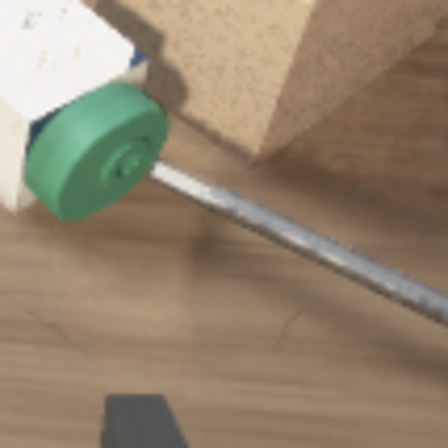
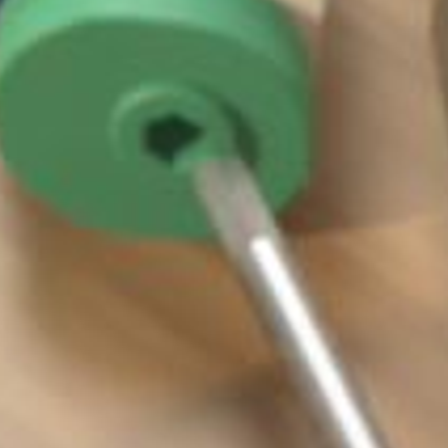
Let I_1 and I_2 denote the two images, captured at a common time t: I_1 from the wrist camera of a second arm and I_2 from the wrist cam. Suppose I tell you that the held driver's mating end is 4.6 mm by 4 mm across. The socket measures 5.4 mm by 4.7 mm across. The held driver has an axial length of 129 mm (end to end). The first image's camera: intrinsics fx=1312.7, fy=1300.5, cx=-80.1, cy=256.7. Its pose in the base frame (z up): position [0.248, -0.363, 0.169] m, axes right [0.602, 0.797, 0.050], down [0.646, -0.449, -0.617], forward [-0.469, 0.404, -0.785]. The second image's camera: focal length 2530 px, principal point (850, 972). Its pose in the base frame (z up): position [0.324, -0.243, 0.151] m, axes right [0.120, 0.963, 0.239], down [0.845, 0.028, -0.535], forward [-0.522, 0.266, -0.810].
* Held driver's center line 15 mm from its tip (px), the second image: (285, 308)

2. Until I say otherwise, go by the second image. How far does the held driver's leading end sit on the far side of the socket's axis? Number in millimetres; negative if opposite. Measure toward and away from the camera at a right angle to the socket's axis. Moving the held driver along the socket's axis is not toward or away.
+0.1
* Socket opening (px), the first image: (127, 165)
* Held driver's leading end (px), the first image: (154, 168)
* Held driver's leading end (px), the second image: (217, 173)
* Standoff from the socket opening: 3.0 mm
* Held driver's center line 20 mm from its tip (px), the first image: (267, 223)

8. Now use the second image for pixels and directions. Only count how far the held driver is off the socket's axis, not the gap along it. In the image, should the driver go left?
Yes

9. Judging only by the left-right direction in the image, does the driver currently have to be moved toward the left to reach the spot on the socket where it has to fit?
Yes
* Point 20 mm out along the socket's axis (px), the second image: (170, 321)
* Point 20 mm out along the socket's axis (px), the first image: (214, 242)
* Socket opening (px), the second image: (175, 141)

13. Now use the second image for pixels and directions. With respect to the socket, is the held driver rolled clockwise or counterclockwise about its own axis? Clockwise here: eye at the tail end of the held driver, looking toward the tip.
Counterclockwise

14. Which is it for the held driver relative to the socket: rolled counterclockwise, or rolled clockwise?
Counterclockwise
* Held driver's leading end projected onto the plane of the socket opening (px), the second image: (217, 147)
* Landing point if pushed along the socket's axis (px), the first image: (142, 157)

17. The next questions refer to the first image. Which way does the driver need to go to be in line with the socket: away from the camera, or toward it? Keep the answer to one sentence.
It needs to go toward the camera.

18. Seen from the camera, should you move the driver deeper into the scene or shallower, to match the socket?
Shallower
